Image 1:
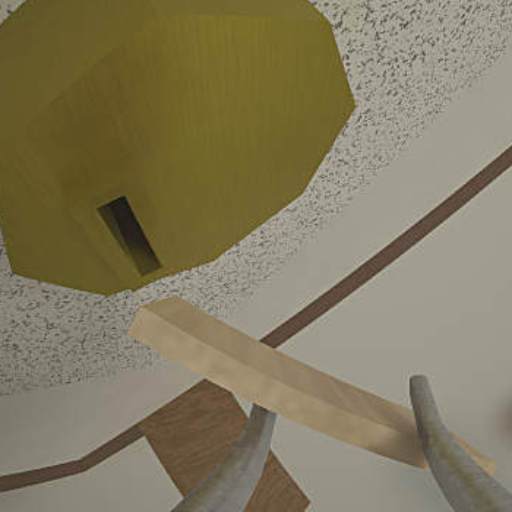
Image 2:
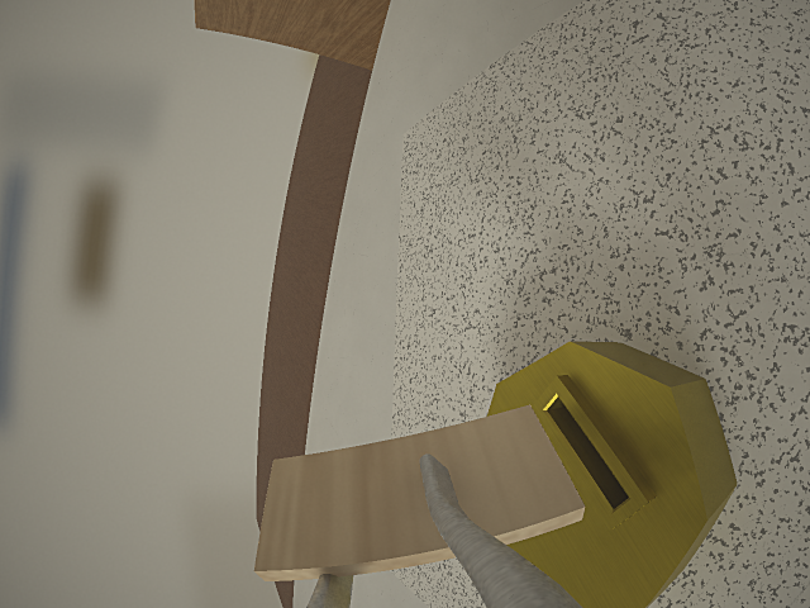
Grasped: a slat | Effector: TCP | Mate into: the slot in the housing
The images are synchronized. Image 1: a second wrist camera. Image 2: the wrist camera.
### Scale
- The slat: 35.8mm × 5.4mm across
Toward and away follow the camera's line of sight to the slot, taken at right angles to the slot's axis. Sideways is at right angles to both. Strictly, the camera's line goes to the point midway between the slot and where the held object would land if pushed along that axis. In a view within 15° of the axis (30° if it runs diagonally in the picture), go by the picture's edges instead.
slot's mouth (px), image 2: [584, 451]
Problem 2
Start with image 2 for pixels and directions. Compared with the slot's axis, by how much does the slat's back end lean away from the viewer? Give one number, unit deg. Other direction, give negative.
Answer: 34
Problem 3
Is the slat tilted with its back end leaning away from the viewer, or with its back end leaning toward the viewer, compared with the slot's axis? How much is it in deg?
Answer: away, 34°
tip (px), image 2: [555, 457]
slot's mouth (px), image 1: [134, 244]
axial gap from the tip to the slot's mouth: 15.5 mm
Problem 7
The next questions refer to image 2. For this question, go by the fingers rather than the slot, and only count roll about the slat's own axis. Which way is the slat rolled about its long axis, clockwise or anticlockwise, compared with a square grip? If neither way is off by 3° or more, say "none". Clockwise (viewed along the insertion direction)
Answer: clockwise
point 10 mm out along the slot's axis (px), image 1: [153, 283]
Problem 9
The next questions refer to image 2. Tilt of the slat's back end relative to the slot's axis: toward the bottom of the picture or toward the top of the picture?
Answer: down
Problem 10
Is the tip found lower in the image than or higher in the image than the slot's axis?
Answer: higher
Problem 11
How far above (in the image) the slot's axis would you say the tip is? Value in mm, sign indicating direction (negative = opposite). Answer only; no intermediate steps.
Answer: 1.0
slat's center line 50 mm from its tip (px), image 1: [368, 416]
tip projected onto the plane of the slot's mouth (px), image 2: [589, 446]
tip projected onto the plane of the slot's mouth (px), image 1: [125, 249]
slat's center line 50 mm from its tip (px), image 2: [354, 505]
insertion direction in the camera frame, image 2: [0.87, 0.08, 0.49]
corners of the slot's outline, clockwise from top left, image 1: [96, 211], [125, 196], [163, 268], [142, 279]
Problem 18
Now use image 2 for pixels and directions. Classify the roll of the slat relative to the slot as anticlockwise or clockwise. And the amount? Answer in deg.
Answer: anticlockwise, 15°
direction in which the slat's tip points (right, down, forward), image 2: [0.97, -0.22, 0.01]
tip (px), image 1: [155, 310]
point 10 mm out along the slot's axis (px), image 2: [562, 458]
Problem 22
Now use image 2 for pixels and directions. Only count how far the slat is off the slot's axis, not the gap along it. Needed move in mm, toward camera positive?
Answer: -2.2 mm
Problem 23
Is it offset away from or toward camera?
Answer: Toward
